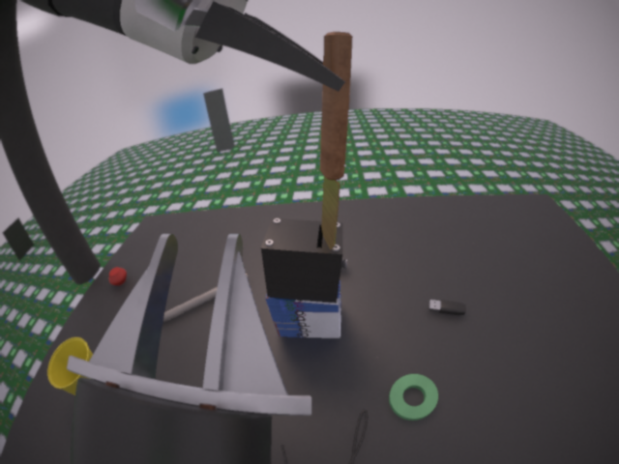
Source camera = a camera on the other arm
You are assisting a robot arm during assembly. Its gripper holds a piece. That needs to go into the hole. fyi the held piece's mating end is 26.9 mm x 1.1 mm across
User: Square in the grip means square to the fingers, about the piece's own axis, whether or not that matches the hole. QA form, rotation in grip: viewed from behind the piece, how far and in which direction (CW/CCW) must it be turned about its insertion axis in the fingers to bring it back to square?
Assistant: 22° CW
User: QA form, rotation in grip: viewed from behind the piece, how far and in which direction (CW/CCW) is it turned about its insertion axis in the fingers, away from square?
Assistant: 22° CCW
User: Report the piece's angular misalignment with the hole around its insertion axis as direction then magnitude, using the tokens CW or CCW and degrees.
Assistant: CCW 22
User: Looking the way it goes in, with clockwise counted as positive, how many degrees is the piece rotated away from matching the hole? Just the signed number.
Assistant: -22
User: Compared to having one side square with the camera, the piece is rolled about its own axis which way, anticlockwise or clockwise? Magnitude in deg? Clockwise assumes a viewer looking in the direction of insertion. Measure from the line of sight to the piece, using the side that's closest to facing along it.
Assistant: 22° anticlockwise
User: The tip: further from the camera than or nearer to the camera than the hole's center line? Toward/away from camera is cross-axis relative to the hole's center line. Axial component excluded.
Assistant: Nearer
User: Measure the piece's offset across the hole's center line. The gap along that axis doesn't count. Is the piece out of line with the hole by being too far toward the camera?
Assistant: Yes
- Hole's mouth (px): (320, 235)
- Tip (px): (327, 243)
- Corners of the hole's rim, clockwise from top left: (319, 224), (324, 225), (321, 248), (316, 247)
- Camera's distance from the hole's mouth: 21.5 cm
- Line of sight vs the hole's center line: 53°
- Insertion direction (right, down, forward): [-0.01, 0.80, 0.59]
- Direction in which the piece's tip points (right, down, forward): [-0.01, 0.80, 0.59]
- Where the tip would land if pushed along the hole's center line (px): (327, 244)
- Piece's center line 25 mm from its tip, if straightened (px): (329, 215)
